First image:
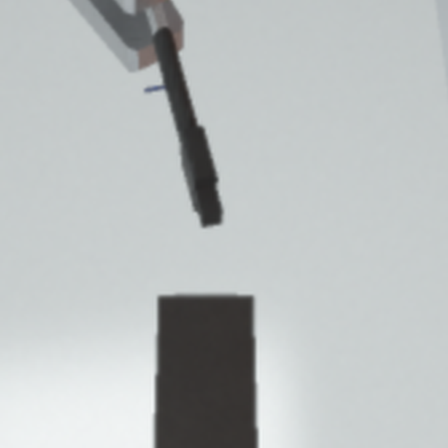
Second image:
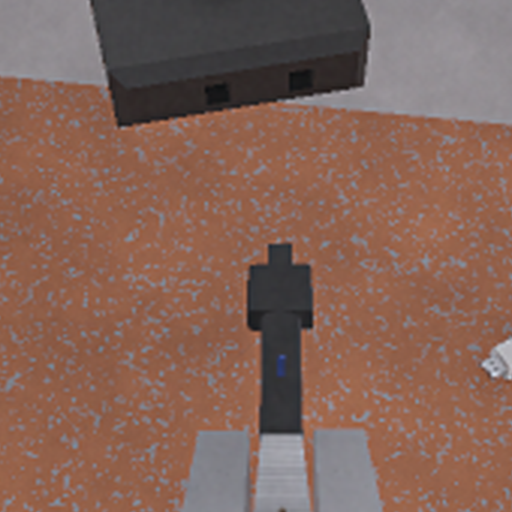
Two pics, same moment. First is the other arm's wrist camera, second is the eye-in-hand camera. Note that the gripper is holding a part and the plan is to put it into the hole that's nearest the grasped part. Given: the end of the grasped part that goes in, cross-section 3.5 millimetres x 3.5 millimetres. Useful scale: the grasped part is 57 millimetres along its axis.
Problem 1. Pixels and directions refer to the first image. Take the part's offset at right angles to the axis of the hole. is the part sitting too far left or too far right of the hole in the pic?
too far right
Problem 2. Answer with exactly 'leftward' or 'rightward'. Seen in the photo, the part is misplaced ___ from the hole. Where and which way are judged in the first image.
rightward
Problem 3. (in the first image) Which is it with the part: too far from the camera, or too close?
Too far from the camera, 3 mm.
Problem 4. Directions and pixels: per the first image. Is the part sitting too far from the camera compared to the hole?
Yes
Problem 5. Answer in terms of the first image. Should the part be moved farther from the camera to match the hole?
No
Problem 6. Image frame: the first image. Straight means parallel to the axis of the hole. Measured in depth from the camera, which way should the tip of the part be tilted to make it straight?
Toward the camera
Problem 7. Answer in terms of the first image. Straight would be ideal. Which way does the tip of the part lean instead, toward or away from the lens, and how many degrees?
Away from the lens, 13°
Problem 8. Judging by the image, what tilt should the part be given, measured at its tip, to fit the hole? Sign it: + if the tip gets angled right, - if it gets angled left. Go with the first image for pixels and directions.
-14°
